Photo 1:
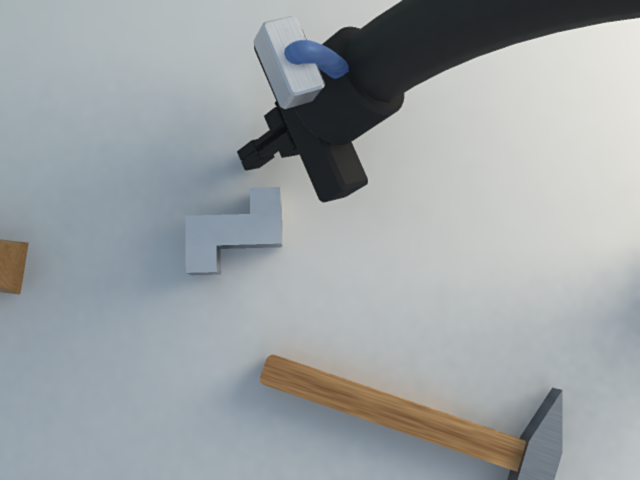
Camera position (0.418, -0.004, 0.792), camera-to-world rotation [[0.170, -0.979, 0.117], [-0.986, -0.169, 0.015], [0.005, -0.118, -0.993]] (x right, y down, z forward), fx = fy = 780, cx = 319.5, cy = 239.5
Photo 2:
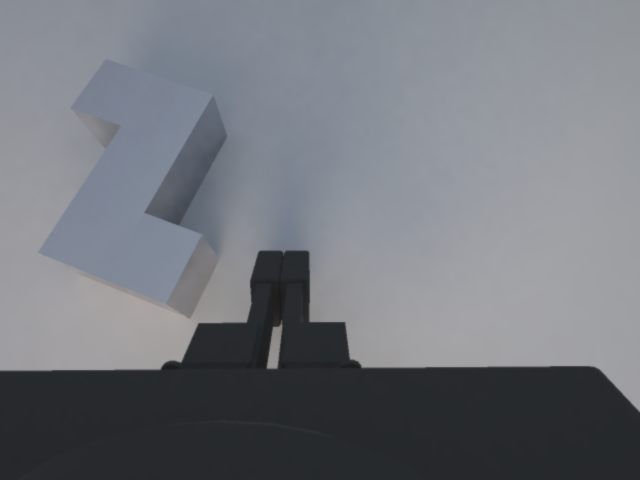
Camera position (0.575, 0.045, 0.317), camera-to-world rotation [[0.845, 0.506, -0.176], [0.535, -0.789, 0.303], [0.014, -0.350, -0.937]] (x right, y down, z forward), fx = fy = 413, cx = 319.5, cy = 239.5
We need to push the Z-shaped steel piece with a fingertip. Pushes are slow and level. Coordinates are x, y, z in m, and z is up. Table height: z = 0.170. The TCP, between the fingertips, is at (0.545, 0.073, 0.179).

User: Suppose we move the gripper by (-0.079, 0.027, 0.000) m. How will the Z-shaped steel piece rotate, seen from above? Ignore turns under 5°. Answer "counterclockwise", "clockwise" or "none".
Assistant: counterclockwise

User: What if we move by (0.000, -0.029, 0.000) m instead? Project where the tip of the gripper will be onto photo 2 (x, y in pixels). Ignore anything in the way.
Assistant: (234, 344)

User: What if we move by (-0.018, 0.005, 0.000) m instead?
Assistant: (251, 234)

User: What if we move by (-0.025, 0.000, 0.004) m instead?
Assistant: (223, 231)
